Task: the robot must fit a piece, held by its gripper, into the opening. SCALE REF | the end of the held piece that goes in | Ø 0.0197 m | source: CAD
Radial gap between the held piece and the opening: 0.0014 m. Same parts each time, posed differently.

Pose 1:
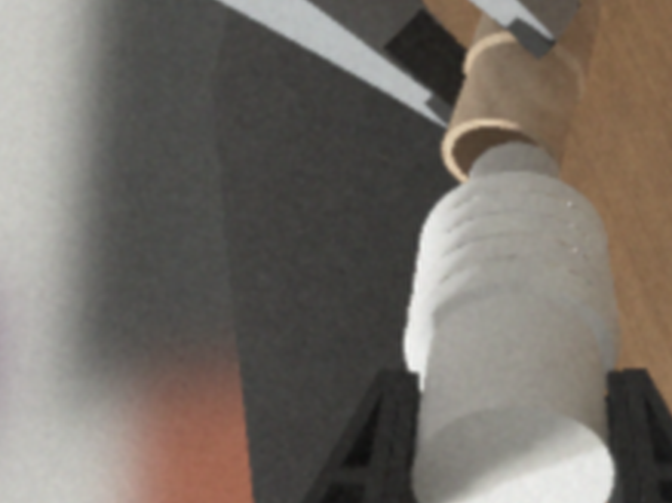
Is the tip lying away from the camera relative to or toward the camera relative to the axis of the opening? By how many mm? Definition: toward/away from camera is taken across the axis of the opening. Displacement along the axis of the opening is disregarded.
2 mm toward
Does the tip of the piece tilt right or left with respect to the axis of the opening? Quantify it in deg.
8° left
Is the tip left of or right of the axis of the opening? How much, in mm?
4 mm right
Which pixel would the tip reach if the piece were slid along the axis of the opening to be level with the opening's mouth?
(520, 159)

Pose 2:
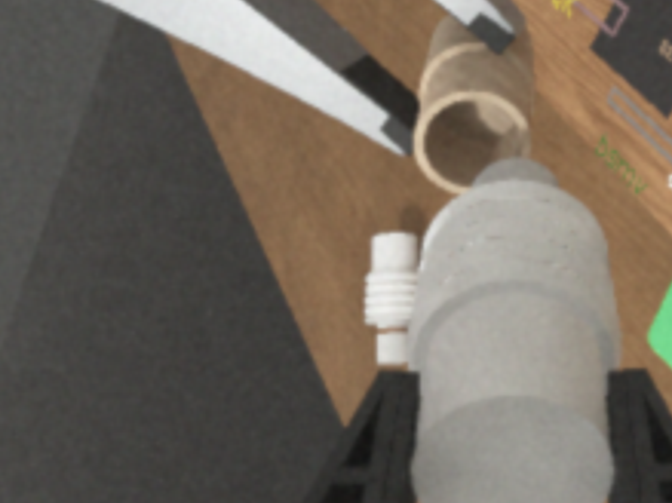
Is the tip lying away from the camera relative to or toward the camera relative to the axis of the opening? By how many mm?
5 mm away
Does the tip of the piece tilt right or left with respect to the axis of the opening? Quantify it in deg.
0°
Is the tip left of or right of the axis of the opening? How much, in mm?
10 mm right
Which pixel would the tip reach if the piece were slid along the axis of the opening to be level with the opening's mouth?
(516, 167)

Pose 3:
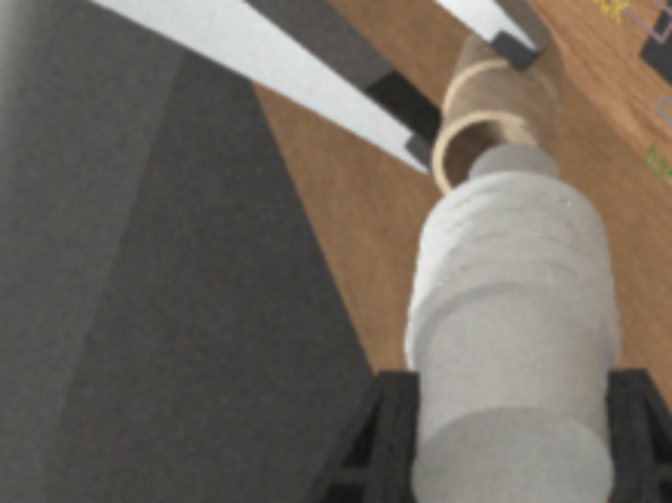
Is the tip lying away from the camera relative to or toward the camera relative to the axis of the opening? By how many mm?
1 mm toward
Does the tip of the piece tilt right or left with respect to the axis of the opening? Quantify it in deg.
4° left
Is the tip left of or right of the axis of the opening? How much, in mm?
5 mm right
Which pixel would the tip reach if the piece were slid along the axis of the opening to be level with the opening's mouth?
(517, 164)

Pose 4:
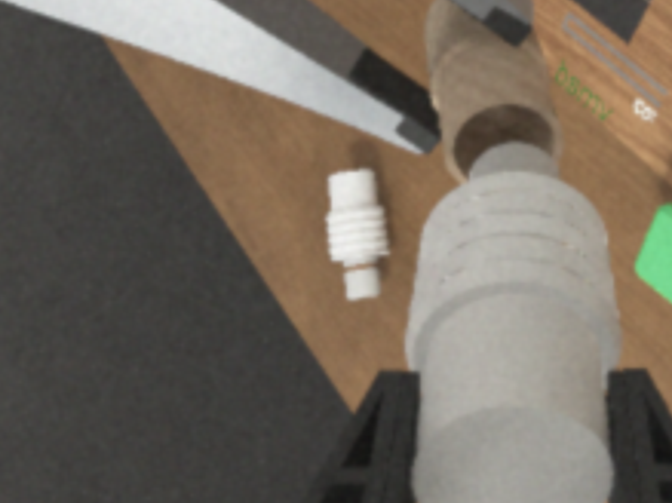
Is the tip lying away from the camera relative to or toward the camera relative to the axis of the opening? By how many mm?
3 mm away
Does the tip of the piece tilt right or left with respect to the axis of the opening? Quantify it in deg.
7° right
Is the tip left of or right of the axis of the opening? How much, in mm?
1 mm right
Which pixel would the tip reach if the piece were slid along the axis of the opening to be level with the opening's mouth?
(510, 157)

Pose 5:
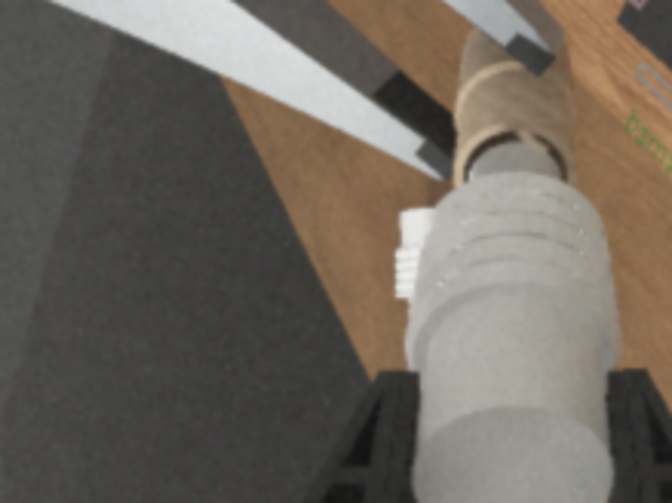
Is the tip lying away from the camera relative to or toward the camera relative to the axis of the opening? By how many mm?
0 mm
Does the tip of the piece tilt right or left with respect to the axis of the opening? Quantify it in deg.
0°
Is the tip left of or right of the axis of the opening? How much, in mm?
0 mm
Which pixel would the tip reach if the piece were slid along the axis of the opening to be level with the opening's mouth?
(515, 176)

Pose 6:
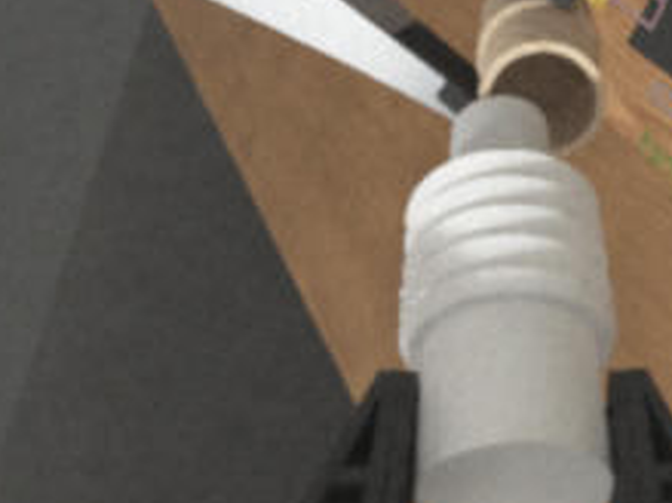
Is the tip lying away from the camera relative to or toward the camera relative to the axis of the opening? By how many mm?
5 mm away
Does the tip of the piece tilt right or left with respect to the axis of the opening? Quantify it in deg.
2° left
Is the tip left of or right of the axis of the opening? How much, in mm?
9 mm left
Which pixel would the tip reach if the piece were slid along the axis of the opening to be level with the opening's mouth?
(500, 124)
